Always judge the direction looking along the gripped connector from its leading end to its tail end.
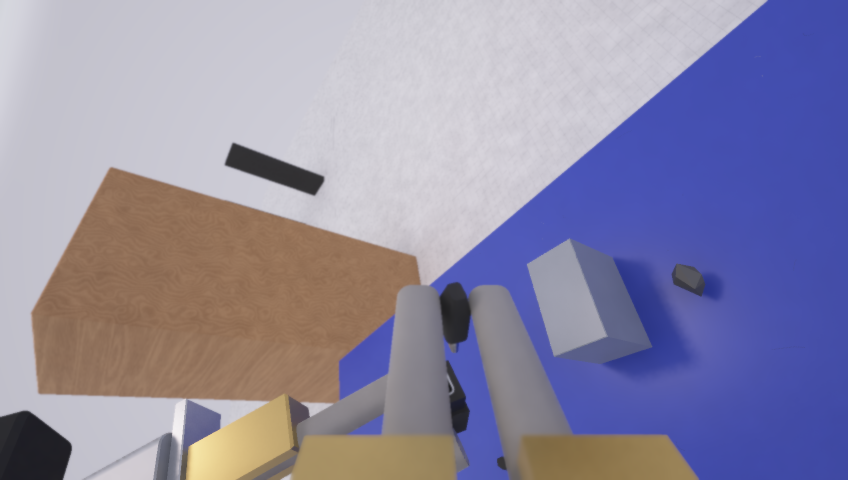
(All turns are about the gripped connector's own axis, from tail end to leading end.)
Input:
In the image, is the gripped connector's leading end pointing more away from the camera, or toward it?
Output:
away
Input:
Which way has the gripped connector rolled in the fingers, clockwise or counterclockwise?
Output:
clockwise
